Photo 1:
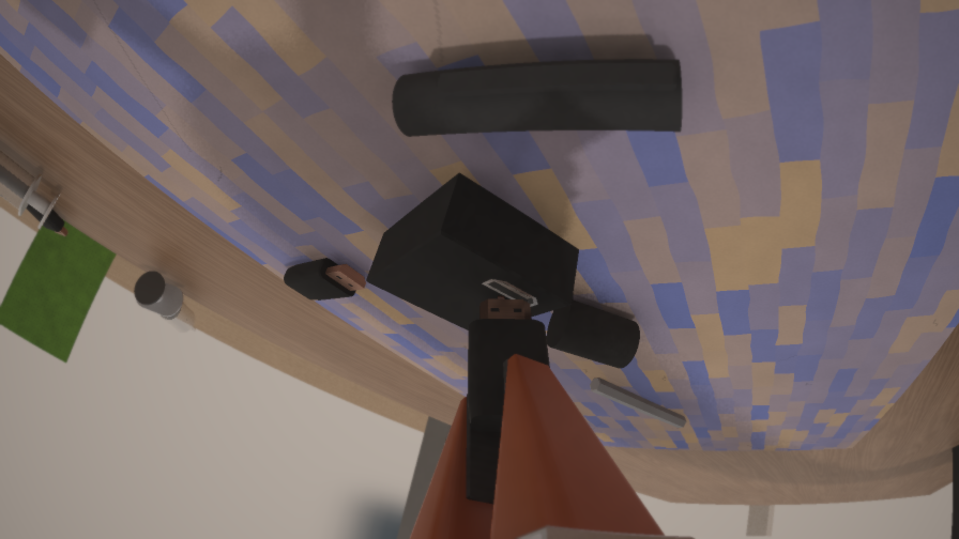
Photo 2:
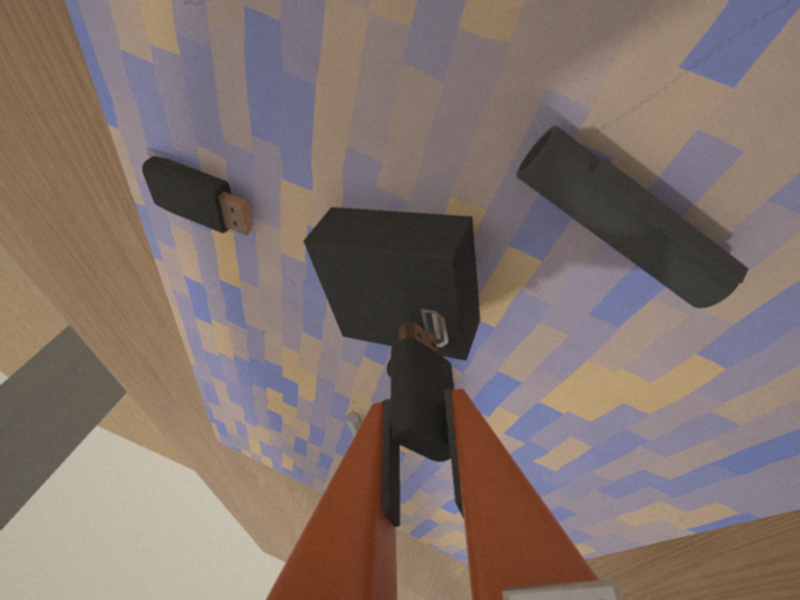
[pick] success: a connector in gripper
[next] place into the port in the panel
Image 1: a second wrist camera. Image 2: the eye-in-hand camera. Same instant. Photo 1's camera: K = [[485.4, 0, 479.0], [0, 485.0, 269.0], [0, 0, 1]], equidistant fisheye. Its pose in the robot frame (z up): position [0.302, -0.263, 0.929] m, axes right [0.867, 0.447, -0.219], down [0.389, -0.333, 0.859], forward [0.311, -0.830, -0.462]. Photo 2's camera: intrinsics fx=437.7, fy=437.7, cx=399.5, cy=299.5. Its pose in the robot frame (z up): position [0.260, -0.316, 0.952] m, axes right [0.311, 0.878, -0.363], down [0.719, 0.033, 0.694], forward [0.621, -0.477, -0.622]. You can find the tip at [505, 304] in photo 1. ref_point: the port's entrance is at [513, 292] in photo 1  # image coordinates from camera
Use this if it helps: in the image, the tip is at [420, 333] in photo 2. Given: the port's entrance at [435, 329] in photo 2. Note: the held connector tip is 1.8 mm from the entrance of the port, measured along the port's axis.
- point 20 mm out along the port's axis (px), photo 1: [498, 361]
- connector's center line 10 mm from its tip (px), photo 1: [506, 332]
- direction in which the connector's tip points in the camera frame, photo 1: [-0.01, -0.69, 0.72]
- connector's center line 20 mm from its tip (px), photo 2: [423, 387]
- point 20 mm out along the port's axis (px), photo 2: [412, 382]
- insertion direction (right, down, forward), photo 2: [0.36, -0.69, 0.62]
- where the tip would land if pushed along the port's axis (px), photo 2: [422, 329]
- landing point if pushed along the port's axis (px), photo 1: [506, 298]
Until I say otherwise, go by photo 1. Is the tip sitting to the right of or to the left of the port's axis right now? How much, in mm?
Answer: 1.5 mm left
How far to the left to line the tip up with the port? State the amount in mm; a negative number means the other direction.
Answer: -1.5
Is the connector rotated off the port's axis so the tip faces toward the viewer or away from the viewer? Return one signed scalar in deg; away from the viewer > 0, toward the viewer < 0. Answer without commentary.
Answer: 19
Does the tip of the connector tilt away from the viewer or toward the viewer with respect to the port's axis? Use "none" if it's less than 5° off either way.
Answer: away
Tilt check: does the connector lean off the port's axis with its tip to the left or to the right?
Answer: left
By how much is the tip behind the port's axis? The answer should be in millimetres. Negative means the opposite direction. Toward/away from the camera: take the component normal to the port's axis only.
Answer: 4.3
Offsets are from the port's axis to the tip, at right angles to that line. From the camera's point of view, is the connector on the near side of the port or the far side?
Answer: The far side.
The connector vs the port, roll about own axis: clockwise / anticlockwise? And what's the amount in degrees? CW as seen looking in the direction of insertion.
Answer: 36° anticlockwise
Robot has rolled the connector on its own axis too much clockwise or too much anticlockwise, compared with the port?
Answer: anticlockwise
